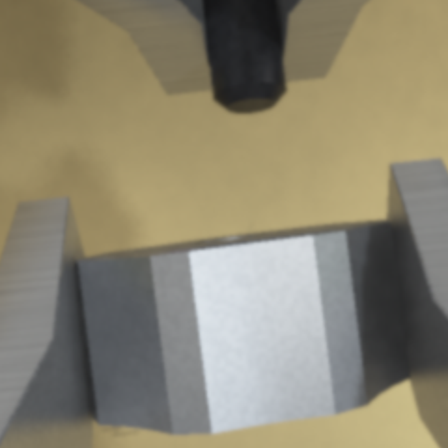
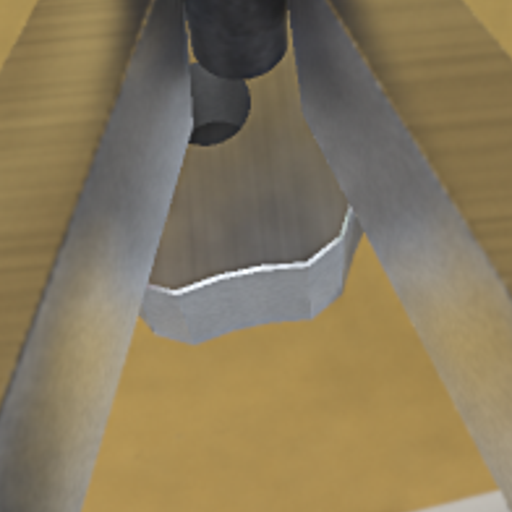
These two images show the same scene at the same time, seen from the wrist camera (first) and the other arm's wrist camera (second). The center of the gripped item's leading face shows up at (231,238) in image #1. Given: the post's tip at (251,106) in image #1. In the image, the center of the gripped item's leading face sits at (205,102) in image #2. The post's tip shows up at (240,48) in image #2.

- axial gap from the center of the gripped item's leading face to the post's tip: 13 mm
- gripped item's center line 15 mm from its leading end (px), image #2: (218,163)
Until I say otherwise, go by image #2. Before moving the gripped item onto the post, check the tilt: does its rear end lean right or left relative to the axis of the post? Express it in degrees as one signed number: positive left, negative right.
-1
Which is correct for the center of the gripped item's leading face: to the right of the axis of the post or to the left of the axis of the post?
left
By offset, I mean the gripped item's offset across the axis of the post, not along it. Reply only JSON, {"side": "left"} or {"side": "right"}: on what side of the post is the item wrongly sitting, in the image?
{"side": "left"}
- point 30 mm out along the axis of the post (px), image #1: (284,394)
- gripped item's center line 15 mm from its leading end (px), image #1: (248,377)
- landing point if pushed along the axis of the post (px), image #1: (218,120)
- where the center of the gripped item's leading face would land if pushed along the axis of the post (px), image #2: (193,13)
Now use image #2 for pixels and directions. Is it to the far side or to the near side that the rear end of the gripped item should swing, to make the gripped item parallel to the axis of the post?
near side
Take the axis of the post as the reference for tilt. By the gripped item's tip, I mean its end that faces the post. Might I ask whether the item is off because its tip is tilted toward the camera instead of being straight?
Yes
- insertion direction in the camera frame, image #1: [-0.11, -0.98, 0.16]
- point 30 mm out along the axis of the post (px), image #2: (258,229)
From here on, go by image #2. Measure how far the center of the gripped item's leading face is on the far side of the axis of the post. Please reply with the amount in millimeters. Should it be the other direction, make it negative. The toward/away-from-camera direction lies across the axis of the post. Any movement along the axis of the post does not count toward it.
4
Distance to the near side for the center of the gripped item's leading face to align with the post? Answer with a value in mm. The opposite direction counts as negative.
4
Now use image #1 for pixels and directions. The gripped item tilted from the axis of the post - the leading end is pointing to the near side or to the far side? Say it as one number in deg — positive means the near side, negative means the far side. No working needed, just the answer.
9
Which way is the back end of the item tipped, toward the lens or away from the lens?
Away from the lens
